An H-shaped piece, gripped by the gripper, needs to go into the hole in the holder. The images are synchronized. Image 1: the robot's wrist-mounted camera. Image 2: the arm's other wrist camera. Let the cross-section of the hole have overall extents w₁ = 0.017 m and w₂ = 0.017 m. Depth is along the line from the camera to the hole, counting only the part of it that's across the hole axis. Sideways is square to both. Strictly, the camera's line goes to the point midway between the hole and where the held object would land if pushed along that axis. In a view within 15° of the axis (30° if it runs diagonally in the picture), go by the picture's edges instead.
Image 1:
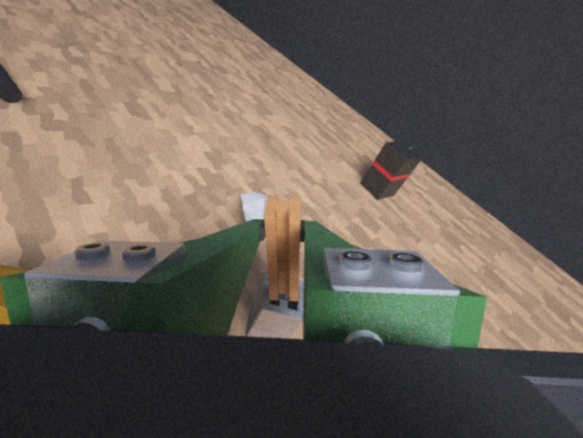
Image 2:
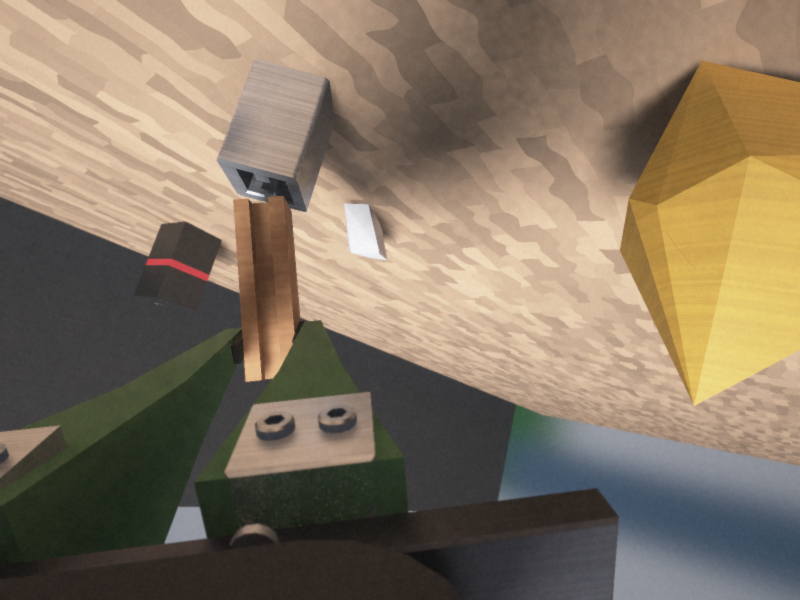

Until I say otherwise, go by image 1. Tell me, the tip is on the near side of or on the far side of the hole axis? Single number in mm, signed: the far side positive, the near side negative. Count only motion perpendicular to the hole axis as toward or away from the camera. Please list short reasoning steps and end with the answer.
Image 1: tip at (284, 289), hole at (285, 293)
Image 2: tip at (263, 205), hole at (264, 187)
Let g be the gap along the axis, d the offset away from image 1's camera, and s the offset to the right in image 1
s ≈ -1.4 mm
In image 1 it looks 2.1 mm out along the axis: 0.61 g + 0.79 d + 0.01 s = 2.1
In image 2 it looks 5.8 mm out along the axis: 0.93 g + 0.36 d - 0.01 s = 5.8
Solving: g = 7.4 mm, d = -3.0 mm
=> -3.0
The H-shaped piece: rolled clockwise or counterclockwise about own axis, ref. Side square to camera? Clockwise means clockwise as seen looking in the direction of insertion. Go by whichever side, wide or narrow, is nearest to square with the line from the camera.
clockwise
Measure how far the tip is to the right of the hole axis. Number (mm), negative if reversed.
-1.4
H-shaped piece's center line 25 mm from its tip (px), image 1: (284, 256)
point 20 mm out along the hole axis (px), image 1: (296, 274)
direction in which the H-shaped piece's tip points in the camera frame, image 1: [0.01, 0.82, 0.58]
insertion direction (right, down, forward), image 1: [-0.33, 0.69, 0.64]
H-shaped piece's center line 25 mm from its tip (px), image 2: (269, 278)
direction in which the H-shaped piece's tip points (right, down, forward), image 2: [-0.10, -0.99, 0.09]
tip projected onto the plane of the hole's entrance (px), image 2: (270, 186)
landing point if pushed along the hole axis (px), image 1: (280, 296)
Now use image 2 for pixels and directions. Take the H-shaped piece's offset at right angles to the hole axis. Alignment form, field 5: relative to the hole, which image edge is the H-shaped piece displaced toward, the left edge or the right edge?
Right edge
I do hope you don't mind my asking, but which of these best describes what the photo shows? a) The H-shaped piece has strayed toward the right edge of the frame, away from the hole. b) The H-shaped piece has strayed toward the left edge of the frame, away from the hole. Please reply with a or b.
a
